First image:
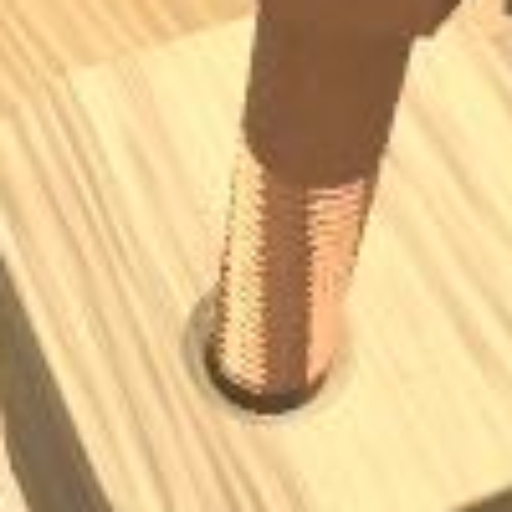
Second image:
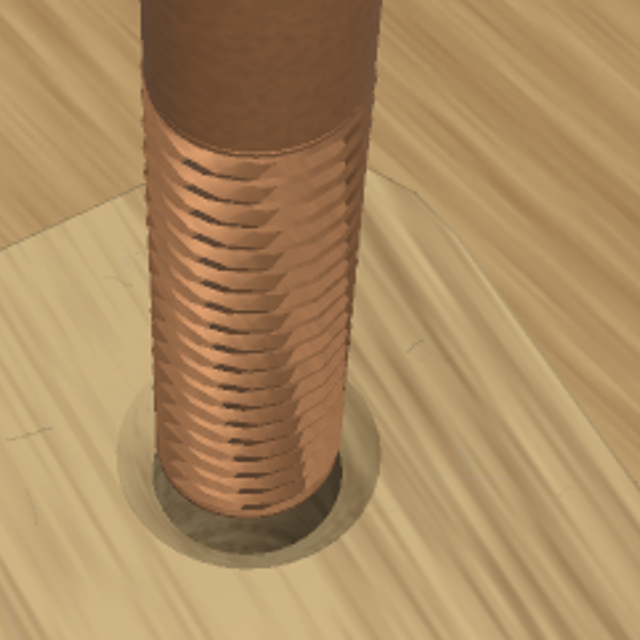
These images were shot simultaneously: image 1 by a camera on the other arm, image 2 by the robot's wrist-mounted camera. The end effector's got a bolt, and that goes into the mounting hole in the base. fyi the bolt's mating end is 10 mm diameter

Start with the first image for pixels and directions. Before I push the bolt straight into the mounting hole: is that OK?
Yes. It's lined up and straight, so guide it straight in.
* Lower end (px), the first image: (271, 341)
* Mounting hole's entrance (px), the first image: (269, 347)
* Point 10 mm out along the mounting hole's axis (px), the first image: (281, 286)
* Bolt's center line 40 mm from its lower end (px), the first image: (333, 36)
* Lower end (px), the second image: (247, 442)
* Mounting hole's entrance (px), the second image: (247, 453)
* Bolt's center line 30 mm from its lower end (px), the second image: (258, 64)
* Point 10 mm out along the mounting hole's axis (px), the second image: (253, 348)
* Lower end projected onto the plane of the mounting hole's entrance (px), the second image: (246, 453)
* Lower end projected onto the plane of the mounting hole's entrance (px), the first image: (270, 347)
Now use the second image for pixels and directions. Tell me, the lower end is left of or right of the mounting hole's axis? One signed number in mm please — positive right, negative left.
0
